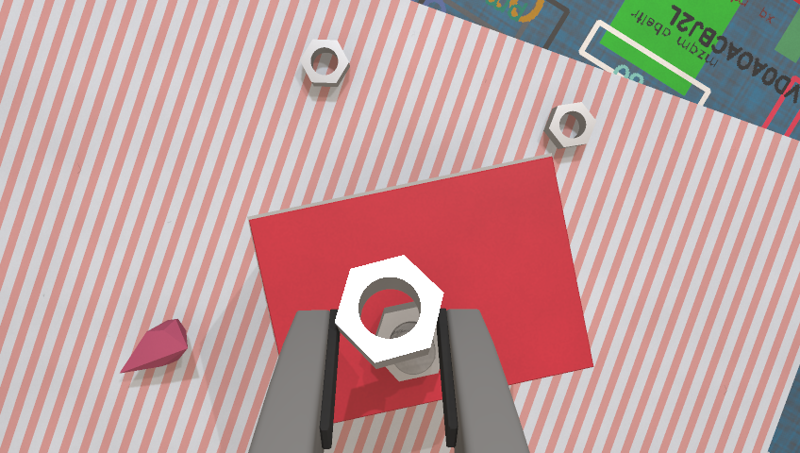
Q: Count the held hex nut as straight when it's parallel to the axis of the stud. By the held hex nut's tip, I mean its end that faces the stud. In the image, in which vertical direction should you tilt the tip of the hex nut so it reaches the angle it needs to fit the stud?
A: Up

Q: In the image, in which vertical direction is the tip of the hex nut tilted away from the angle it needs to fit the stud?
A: Down

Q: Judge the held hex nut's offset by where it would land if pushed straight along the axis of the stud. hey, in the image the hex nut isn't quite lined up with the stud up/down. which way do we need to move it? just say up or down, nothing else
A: down

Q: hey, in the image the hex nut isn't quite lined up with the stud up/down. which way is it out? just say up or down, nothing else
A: up

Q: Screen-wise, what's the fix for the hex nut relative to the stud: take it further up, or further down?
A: Take it further down on the screen.

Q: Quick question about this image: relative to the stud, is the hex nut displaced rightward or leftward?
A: It's displaced leftward.

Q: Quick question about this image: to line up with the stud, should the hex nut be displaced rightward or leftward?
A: It should be displaced rightward.

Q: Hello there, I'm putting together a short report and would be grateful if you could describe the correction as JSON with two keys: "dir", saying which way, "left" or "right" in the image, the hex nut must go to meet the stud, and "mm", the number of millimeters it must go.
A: {"dir": "right", "mm": 6.4}
